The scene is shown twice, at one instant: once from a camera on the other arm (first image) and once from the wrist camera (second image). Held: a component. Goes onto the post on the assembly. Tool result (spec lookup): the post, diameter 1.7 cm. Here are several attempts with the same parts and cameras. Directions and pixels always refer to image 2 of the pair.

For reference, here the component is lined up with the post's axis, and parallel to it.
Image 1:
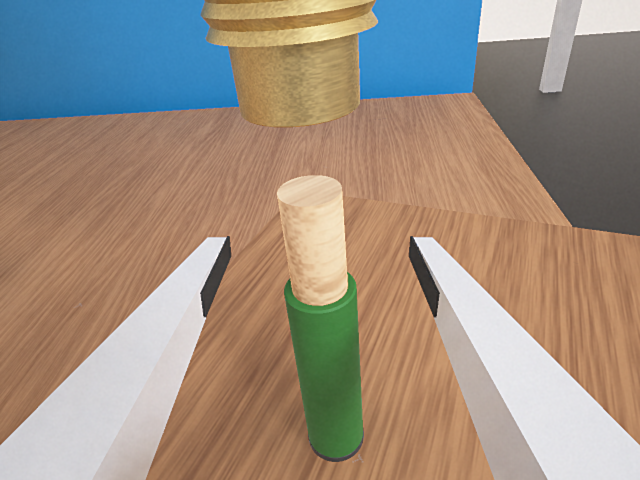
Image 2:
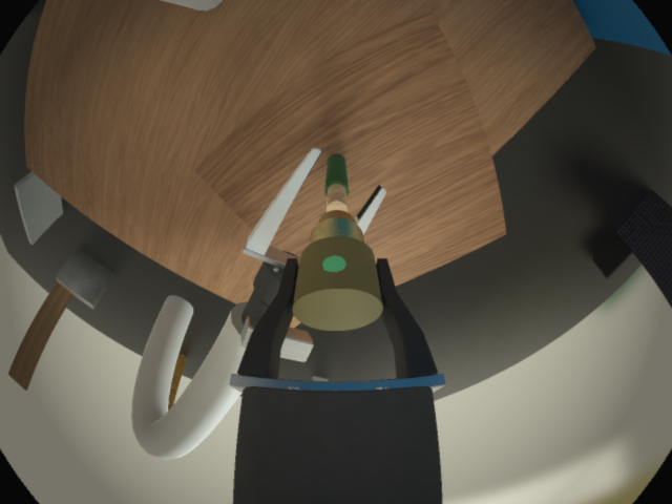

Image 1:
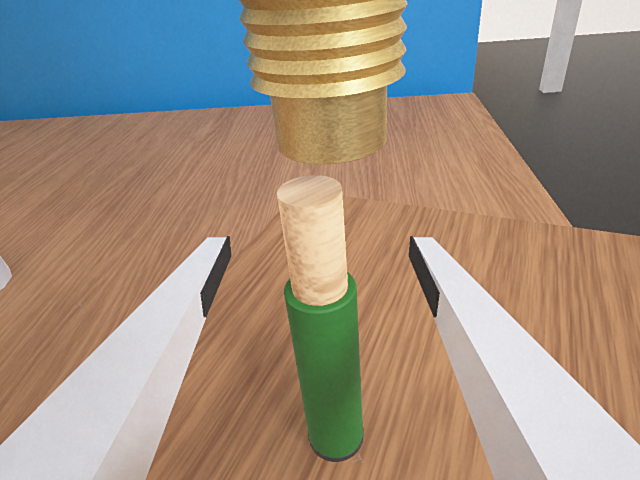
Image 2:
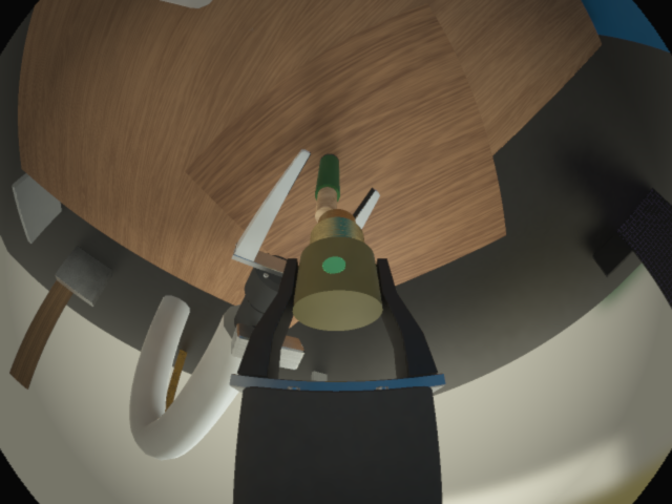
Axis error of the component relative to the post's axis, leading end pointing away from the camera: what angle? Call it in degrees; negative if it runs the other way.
0
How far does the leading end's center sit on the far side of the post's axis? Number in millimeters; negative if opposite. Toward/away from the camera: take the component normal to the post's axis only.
-0.5
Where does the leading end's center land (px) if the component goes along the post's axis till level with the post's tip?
(336, 216)

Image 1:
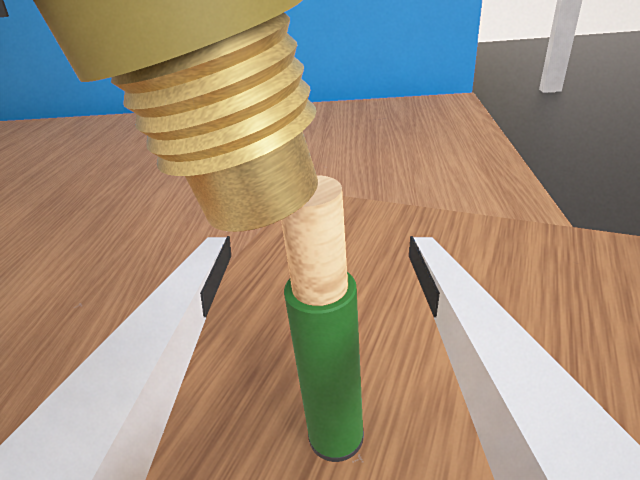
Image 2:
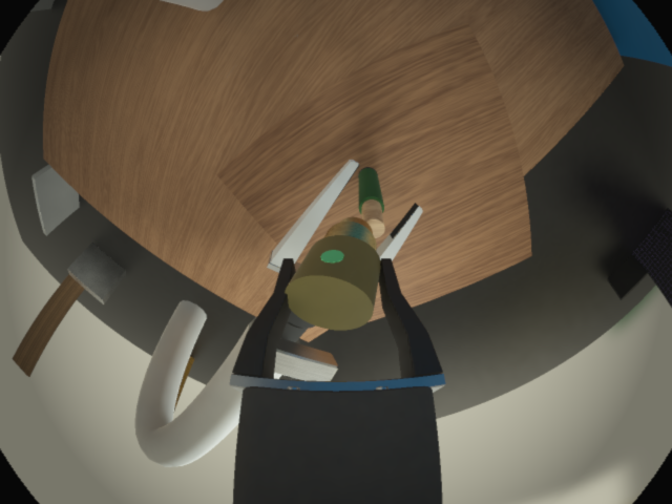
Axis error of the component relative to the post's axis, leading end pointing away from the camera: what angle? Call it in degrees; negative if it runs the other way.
6
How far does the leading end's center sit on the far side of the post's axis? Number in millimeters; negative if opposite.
1.0
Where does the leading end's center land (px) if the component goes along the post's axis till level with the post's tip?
(354, 230)

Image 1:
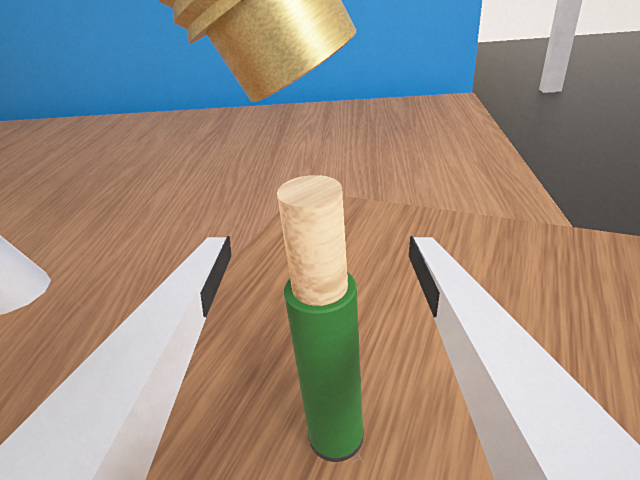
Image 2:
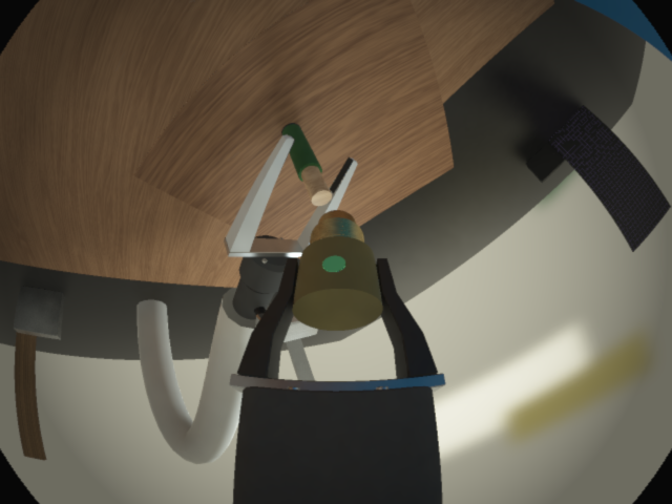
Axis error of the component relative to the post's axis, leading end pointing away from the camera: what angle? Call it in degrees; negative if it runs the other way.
23
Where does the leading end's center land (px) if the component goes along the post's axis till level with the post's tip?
(324, 197)

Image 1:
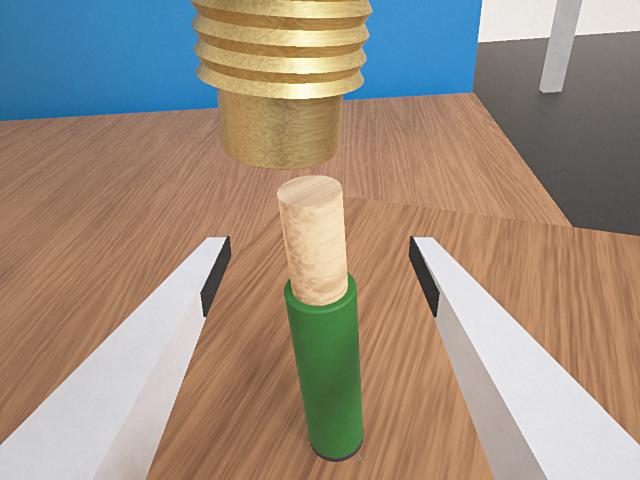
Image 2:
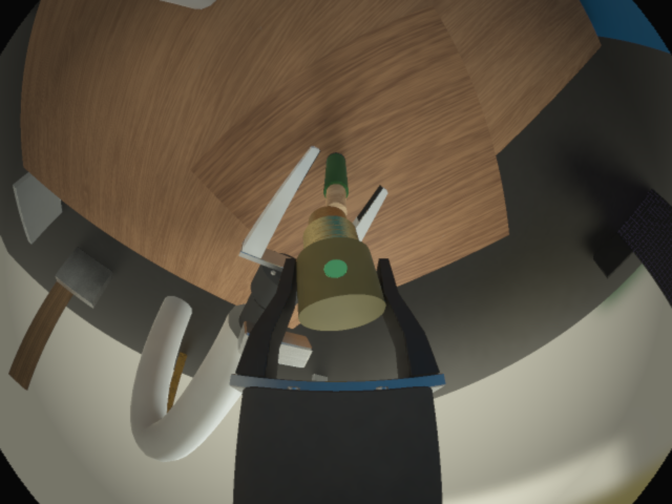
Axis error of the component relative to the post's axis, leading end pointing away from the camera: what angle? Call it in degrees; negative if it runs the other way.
-5
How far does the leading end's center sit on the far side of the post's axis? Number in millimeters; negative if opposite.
-1.0
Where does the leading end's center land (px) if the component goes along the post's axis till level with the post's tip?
(328, 211)

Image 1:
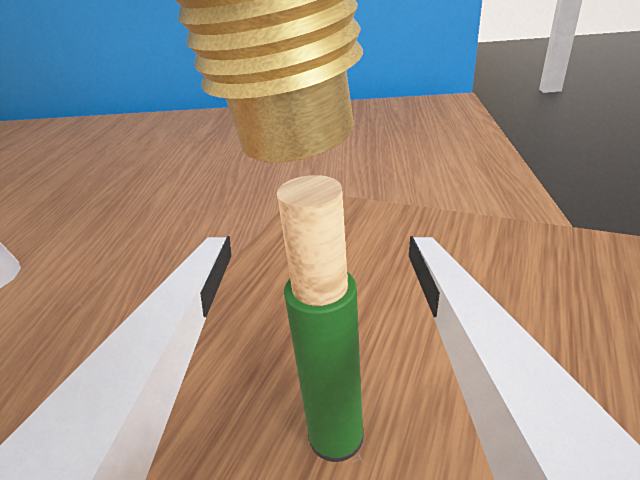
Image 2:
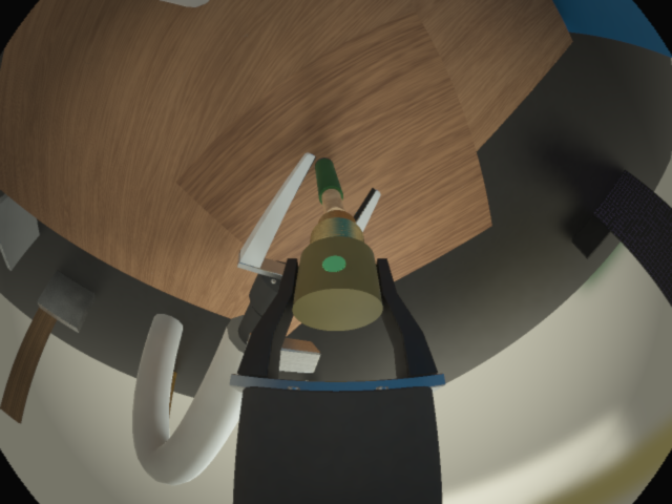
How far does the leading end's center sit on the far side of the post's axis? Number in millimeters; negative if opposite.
-1.8
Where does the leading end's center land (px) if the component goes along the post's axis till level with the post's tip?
(334, 215)
